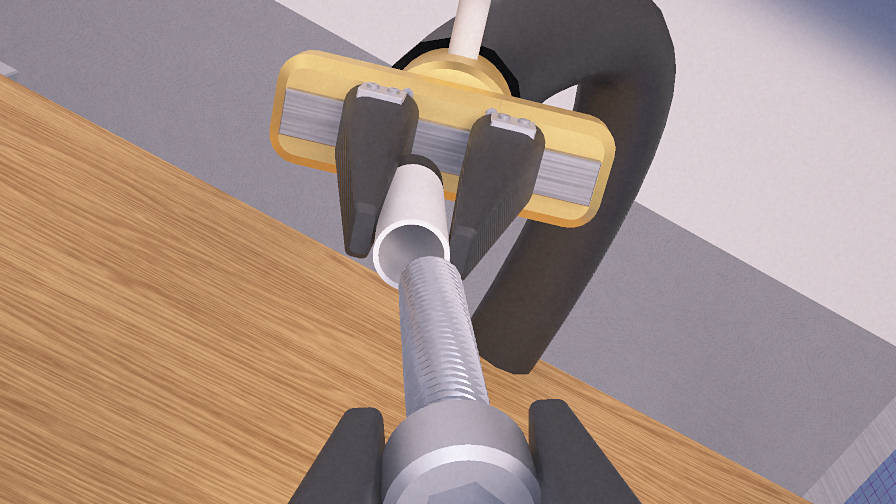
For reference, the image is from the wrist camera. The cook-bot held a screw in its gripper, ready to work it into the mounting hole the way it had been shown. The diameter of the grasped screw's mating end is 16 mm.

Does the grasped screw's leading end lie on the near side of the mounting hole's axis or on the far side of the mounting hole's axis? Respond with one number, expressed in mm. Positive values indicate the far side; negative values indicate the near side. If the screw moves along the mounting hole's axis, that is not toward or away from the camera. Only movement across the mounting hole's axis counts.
3.5
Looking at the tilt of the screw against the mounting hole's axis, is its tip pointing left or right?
Left
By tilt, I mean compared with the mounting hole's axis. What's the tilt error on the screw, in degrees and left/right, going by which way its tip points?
2° left
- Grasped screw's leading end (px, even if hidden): [429, 284]
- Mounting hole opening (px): [411, 255]
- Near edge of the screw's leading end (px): [429, 256]
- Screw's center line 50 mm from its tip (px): [444, 382]
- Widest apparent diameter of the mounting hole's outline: 66 px
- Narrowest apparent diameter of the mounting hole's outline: 62 px
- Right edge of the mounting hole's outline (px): [444, 255]
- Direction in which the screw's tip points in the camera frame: [-0.08, -0.35, 0.93]
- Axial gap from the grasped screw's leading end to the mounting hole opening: 10.7 mm
